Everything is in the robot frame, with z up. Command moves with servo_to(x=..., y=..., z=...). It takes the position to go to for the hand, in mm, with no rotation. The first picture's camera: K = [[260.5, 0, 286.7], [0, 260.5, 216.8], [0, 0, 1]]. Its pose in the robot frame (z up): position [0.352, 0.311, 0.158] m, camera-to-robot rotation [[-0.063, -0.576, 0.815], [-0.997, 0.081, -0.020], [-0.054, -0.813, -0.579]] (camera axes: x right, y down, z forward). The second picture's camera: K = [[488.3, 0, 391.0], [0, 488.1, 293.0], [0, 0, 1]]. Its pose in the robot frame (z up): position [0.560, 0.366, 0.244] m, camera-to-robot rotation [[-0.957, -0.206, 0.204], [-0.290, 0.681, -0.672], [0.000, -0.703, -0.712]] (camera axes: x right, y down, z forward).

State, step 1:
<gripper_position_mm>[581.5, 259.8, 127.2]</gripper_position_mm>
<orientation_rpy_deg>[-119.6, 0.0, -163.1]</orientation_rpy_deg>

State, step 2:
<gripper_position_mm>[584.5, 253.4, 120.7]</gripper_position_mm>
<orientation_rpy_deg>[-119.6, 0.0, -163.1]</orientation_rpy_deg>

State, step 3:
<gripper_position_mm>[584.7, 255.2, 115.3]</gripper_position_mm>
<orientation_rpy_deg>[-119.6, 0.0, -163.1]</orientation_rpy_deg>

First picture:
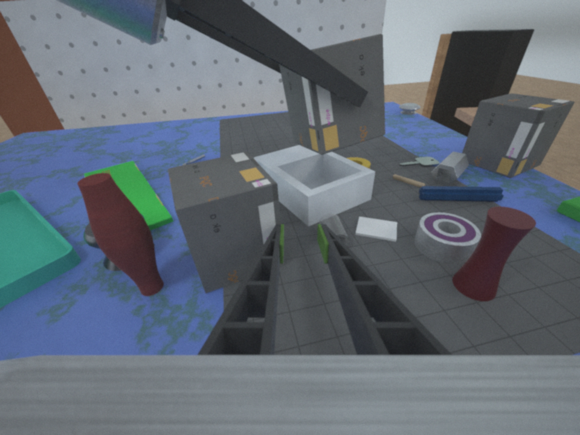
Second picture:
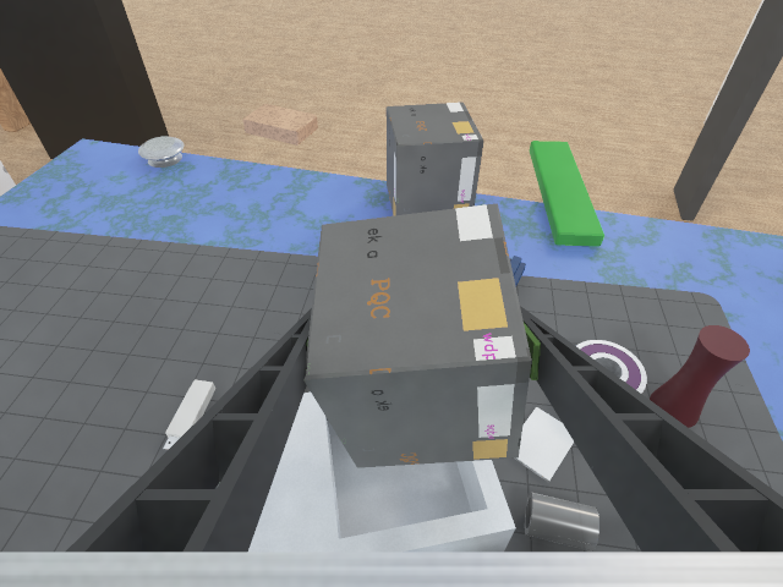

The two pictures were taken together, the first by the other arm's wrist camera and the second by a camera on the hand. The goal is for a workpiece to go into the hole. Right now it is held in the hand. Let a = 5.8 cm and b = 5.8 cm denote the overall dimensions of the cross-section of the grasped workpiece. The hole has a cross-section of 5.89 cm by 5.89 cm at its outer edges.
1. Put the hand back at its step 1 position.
servo_to(x=581.5, y=259.8, z=127.2)
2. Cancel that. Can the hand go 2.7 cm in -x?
servo_to(x=557.7, y=255.2, z=115.3)
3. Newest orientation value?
[-119.6, 0.0, -163.1]
